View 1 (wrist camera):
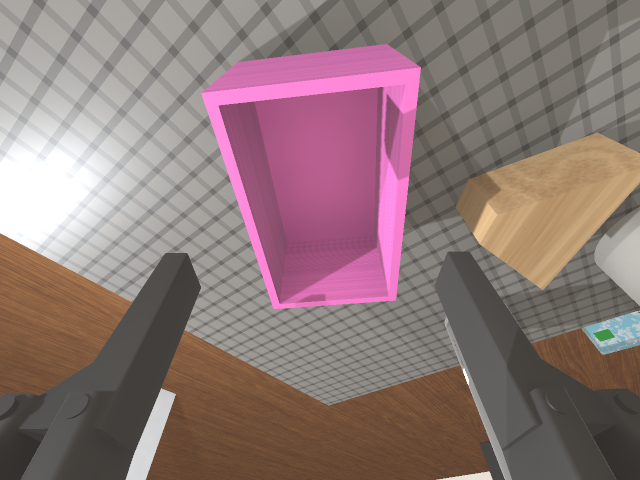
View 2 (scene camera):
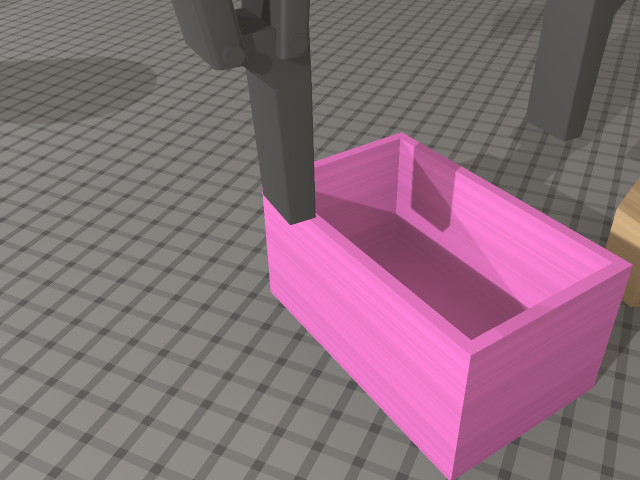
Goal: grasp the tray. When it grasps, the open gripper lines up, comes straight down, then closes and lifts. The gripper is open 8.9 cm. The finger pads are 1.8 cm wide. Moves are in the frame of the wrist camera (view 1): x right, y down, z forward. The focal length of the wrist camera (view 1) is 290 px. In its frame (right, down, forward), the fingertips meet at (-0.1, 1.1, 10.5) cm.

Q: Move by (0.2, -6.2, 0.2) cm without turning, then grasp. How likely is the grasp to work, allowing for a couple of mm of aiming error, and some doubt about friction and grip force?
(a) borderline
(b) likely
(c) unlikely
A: b

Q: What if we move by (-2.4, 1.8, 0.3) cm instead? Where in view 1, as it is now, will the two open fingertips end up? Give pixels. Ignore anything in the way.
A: (135, 319) and (374, 317)

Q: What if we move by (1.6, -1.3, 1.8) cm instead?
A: (250, 237) and (459, 236)

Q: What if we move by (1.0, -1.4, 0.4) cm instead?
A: (224, 233) and (461, 232)

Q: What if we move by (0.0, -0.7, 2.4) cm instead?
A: (218, 249) and (417, 248)

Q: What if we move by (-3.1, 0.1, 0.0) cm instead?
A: (108, 273) and (354, 272)

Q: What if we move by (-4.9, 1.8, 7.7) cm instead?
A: (169, 286) and (312, 285)

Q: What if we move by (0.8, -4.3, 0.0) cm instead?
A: (218, 153) and (463, 152)

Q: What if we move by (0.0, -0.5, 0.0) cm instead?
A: (194, 256) and (440, 255)
